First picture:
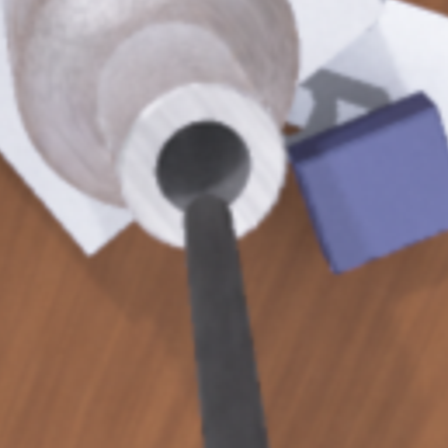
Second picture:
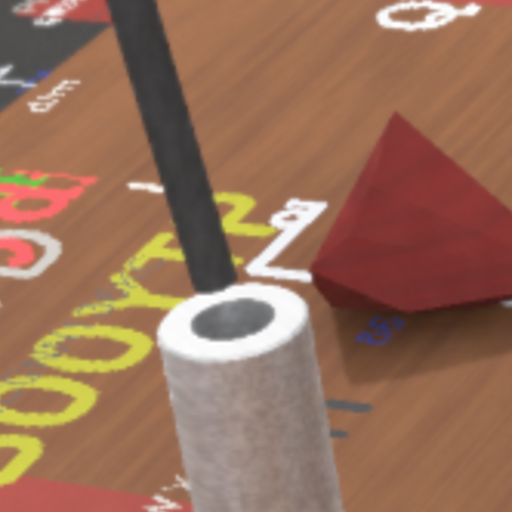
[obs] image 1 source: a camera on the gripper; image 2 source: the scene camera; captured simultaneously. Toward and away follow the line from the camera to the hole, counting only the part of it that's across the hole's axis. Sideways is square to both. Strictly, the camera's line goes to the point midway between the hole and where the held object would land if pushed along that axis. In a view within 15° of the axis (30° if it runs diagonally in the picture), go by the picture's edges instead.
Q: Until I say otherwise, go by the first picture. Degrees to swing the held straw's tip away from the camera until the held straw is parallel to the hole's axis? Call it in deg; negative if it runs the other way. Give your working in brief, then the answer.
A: Tip at (207, 218)
30 mm back along its center line: (224, 354)
If it were straight, that would be at (254, 324)
The difference has a component of 15.0 px away from the camera
At about 12.21 px/mm, that's 15.0 / 12.21 = 1.2 mm
Its back end leans asin(1.2 / 30) = 2° that way, so its tip points towards the camera
Answer: 2

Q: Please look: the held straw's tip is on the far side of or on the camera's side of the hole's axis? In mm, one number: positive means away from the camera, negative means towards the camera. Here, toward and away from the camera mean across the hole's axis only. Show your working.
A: The first picture: tip at (207, 218), hole at (203, 168)
The second picture: tip at (215, 281), hole at (232, 319)
Let g be the gap along the axis, d the offset away from the first picture's camera, and s the offset to the right in the first picture
s ≈ -1.5 mm
In the first picture it looks 4.2 mm out along the axis: 0.27 g + 0.96 d + 0.01 s = 4.2
In the second picture it looks 4.0 mm out along the axis: 0.89 g - 0.46 d + 0.08 s = 4.0
Solving: g = 6.0 mm, d = 2.7 mm
Answer: 2.7

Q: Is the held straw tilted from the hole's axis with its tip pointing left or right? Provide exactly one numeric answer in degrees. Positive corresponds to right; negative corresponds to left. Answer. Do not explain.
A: 6
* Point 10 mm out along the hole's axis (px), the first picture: (216, 196)
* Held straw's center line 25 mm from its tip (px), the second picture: (148, 60)
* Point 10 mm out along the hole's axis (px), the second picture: (216, 230)
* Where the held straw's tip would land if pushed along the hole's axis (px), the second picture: (225, 335)
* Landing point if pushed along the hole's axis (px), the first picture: (200, 201)

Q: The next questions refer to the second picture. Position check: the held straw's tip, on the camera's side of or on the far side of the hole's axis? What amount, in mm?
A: Camera's side, 2.9 mm

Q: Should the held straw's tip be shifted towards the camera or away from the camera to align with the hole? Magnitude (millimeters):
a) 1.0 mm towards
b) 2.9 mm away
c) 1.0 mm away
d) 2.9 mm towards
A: b
